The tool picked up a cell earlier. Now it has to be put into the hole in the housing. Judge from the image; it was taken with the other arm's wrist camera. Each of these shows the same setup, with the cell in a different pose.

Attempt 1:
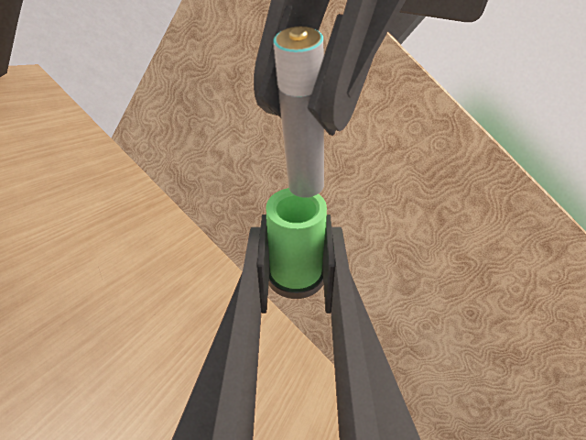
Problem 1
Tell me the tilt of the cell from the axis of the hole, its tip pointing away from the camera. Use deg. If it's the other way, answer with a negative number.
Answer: 5.7

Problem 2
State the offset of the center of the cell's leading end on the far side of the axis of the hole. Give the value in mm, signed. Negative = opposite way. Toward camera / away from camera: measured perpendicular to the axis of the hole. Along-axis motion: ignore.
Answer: 6.1

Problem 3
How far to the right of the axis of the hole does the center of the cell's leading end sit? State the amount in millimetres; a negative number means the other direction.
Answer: 2.8

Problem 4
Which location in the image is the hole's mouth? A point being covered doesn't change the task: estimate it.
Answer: (296, 206)

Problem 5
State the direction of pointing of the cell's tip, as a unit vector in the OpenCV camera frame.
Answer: [0.06, 0.64, 0.77]

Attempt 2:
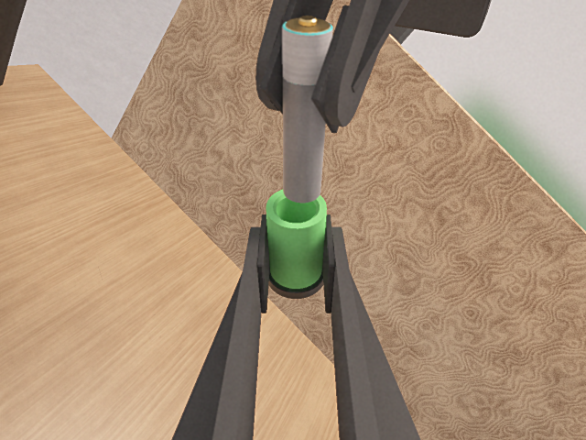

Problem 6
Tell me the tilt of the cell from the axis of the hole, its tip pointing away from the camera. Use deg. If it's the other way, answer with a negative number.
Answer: -2.6

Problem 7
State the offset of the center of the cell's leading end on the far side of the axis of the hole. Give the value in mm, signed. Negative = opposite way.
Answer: 0.8

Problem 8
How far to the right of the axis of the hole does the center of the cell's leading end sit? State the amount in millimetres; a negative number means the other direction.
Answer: 1.5

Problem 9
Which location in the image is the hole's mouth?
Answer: (296, 206)

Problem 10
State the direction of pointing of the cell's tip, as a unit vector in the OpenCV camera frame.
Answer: [-0.02, 0.74, 0.67]

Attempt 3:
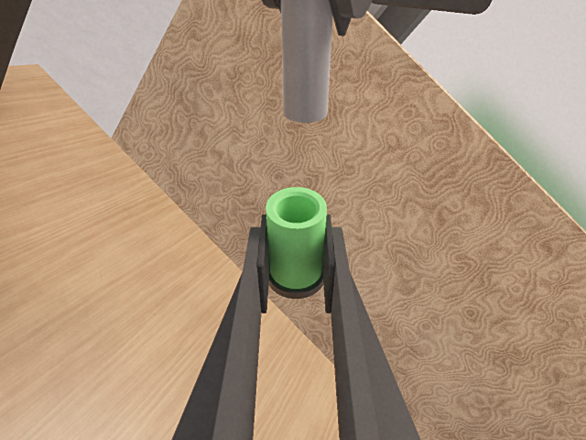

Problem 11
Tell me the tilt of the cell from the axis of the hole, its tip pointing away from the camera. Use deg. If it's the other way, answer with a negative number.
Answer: -5.0

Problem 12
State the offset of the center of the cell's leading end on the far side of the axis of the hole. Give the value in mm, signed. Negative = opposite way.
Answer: 0.5

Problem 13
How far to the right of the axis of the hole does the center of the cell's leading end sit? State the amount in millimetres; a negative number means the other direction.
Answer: 2.0

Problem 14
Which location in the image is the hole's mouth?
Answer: (296, 206)

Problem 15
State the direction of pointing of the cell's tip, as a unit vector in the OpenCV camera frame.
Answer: [0.00, 0.77, 0.64]

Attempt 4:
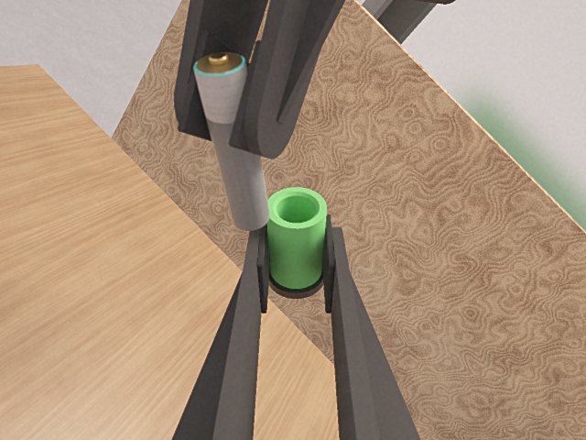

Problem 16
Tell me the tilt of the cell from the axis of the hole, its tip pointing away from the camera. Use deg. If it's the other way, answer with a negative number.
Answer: 0.2

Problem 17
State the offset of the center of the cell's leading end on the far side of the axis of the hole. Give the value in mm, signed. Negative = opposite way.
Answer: -4.5

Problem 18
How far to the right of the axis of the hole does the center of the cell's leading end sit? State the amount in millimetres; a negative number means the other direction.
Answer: -12.8

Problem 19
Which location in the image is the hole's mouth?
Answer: (296, 206)

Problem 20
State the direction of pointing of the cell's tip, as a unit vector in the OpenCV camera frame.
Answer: [0.07, 0.70, 0.71]

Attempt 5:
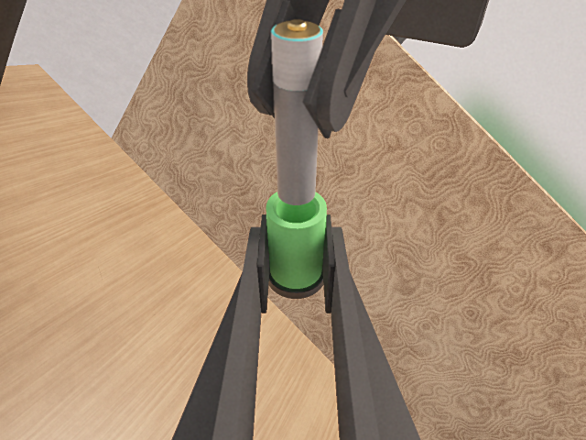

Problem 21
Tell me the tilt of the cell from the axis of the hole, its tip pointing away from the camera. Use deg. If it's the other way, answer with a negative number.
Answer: 0.0

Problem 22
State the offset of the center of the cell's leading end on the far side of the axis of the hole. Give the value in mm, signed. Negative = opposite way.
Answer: 0.0

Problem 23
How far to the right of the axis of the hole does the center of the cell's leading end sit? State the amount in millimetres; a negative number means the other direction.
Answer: 0.0

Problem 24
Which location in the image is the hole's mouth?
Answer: (296, 206)

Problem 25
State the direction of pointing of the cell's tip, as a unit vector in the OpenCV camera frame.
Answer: [0.00, 0.71, 0.70]

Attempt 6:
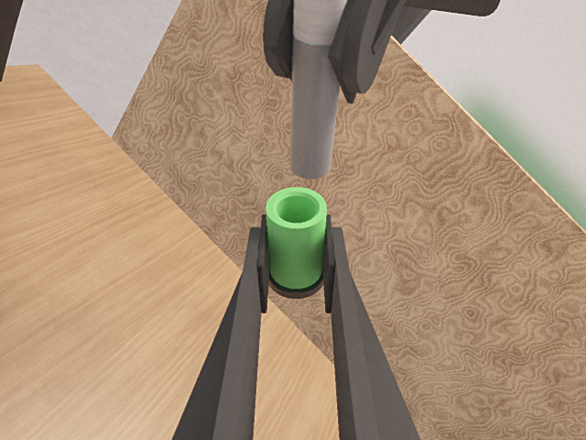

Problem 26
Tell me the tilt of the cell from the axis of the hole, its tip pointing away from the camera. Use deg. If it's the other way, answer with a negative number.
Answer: 0.2

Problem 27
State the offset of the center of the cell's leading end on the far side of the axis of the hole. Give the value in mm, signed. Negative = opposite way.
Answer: -1.7

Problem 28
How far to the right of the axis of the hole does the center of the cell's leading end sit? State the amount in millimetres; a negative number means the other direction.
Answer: 3.5

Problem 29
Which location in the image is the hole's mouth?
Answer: (296, 206)

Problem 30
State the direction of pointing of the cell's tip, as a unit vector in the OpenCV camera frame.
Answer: [-0.03, 0.71, 0.71]
